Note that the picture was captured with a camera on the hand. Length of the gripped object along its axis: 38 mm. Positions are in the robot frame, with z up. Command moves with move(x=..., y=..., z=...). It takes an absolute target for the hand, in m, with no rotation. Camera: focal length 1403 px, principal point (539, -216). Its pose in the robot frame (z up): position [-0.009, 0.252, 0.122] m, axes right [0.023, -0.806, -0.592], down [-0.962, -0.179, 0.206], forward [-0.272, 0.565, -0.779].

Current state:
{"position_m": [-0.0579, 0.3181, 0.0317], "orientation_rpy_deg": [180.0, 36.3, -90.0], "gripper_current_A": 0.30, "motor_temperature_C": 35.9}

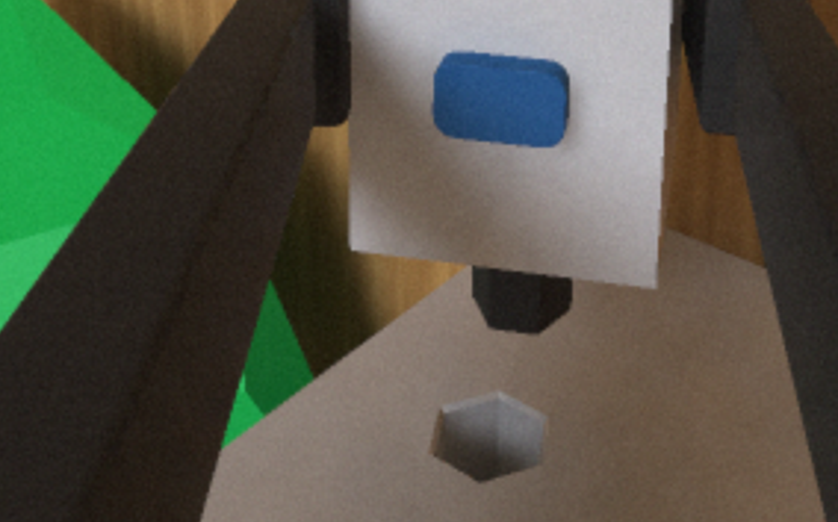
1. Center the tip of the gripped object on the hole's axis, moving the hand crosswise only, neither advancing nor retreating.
move(x=-0.0579, y=0.3179, z=0.0361)
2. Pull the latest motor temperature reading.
35.9 C
